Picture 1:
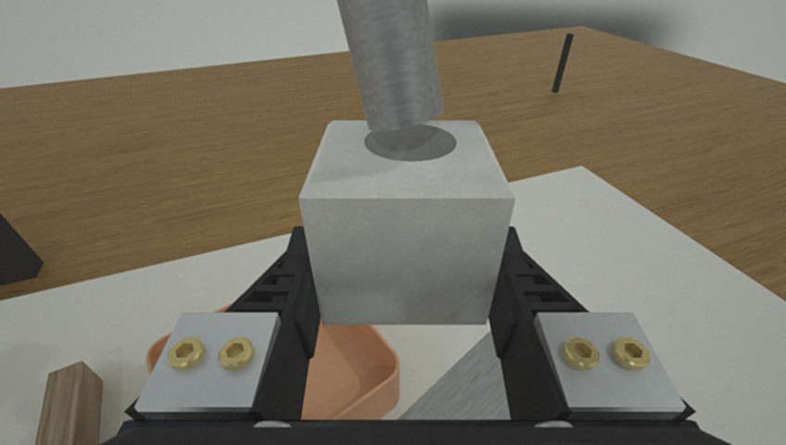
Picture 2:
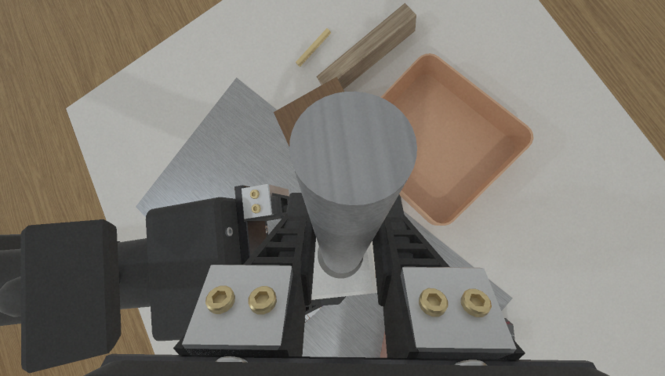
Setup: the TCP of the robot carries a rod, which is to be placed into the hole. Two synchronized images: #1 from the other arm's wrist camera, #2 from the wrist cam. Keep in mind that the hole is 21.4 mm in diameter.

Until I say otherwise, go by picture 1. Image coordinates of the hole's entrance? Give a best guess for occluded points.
[410, 140]
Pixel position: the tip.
[405, 119]
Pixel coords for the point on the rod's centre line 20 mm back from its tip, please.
[386, 20]
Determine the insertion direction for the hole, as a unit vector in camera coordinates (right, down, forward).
[0.00, 0.80, 0.60]
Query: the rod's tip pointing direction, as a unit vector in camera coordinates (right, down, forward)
[0.21, 0.87, 0.44]
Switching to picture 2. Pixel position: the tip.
[342, 253]
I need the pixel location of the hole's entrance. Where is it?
[340, 254]
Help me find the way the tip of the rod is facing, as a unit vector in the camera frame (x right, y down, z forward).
[0.01, 0.34, 0.94]
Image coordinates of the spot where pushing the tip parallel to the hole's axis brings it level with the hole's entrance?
[343, 252]
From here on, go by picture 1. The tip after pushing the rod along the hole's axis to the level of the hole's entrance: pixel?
[405, 137]
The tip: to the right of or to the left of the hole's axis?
Left
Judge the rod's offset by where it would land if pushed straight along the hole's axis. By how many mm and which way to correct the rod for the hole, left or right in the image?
1.1 mm right
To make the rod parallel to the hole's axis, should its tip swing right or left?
Left
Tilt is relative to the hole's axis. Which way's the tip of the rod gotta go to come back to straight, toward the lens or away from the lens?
Away
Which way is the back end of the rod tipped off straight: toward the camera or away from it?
The back end is tipped away from the camera.
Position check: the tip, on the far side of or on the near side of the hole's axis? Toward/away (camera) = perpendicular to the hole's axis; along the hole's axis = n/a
Far side
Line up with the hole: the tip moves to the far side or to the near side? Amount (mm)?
Near side, 1.6 mm
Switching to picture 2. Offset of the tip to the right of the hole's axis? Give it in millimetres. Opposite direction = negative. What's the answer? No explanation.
1.5
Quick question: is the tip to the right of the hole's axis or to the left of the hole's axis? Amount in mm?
Right, 1.5 mm
